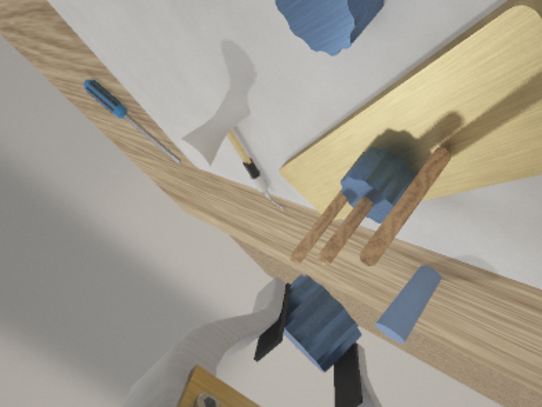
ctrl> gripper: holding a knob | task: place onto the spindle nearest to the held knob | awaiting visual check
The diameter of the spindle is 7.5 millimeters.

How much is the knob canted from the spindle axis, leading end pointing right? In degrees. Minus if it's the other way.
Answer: +10
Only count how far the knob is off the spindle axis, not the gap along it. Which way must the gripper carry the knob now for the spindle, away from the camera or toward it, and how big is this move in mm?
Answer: Toward the camera, 5.7 mm.
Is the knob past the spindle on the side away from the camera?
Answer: Yes
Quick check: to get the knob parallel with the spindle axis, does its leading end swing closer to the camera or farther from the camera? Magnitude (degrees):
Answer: Closer, 1 deg
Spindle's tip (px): (365,262)
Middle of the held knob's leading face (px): (330,305)
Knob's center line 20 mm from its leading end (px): (294,341)
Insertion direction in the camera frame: [0.58, -0.79, 0.18]
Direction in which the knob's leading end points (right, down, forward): [0.71, -0.68, 0.18]
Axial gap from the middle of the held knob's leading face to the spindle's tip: 20.8 mm
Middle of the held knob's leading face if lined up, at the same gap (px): (334,305)
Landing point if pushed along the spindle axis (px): (360,264)
